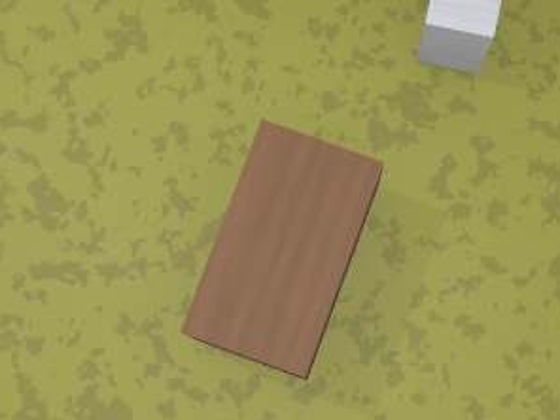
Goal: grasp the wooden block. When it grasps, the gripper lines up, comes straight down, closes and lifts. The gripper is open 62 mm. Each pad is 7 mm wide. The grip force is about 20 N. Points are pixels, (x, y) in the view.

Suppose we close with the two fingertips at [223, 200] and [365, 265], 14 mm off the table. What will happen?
It's held firmly, and lifts cleanly.
